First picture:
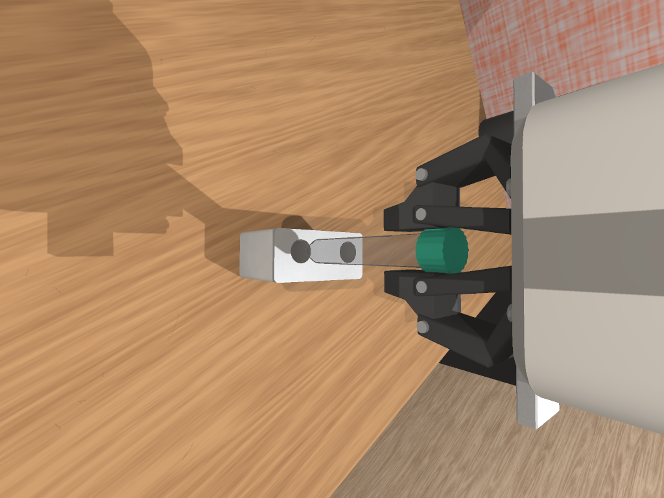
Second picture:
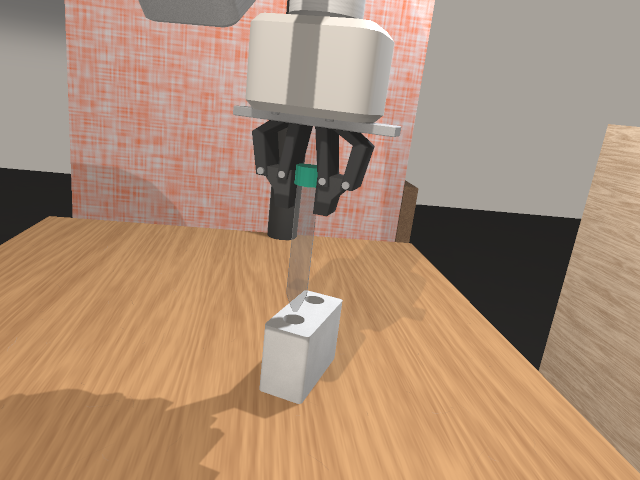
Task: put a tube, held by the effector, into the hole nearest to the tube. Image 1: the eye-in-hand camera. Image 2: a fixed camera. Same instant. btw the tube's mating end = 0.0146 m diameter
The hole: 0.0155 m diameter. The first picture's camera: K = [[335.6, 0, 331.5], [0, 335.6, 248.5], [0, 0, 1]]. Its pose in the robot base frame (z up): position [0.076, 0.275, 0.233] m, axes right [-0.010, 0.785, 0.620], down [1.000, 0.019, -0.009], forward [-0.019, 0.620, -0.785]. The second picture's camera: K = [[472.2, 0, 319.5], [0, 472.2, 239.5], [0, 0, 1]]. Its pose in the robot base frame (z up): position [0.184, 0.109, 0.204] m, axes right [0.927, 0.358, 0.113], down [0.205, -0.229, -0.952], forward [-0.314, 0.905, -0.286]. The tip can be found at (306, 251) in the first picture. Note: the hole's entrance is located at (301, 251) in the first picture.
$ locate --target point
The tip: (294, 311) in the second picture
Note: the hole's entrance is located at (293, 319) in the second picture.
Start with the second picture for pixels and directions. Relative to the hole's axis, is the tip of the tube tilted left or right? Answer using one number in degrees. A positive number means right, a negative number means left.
0
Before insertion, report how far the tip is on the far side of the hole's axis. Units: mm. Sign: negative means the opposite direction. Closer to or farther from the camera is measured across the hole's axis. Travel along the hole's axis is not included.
0.0
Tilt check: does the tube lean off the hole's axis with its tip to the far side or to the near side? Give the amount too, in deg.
0 degrees
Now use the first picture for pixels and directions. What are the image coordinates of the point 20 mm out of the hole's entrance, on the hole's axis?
(319, 251)
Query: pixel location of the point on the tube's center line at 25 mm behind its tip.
(331, 251)
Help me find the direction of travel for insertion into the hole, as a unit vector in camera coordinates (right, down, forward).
[-0.62, 0.01, 0.78]
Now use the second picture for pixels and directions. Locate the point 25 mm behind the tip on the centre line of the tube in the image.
(298, 278)
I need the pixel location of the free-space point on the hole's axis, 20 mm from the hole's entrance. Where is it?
(296, 293)
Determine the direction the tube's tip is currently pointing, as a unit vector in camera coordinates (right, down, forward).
[-0.11, 0.95, 0.29]
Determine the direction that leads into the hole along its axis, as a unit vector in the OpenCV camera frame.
[-0.11, 0.95, 0.29]
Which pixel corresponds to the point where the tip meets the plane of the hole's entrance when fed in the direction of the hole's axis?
(293, 319)
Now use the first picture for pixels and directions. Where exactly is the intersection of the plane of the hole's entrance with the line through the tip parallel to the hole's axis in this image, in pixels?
(301, 251)
